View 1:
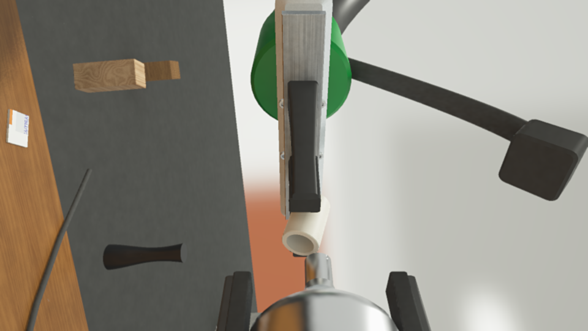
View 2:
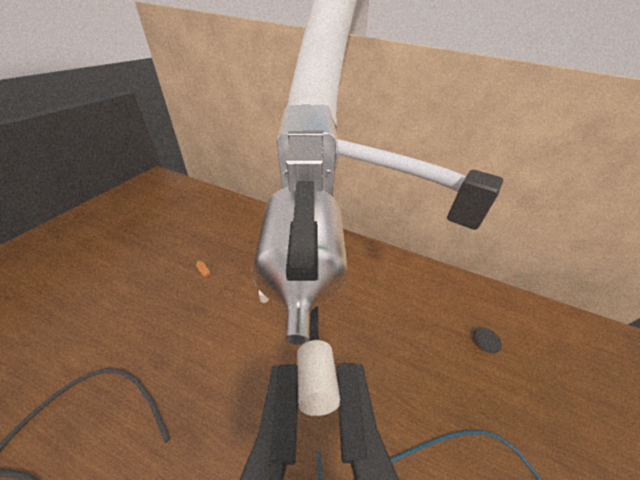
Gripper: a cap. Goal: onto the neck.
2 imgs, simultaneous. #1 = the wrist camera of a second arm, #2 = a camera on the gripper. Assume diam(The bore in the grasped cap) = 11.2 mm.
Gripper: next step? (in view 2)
Swing the cap's rear end 4.1° to the left and 15.6° away from the viewer, pivoting on its leading end. Move the cap 7.8 mm to the left and 6.8 mm toward the viewer. Then push it straight on.
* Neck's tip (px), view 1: (317, 261)
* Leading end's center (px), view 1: (300, 243)
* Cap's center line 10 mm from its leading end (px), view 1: (306, 224)
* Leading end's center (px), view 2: (314, 351)
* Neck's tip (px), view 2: (297, 339)
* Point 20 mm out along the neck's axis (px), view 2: (294, 392)
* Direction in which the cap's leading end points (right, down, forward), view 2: [-0.10, -0.48, 0.87]
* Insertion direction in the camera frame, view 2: [-0.02, -0.70, 0.72]
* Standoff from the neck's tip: 2.4 mm
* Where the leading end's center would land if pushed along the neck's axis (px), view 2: (314, 346)
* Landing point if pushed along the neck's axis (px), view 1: (300, 248)
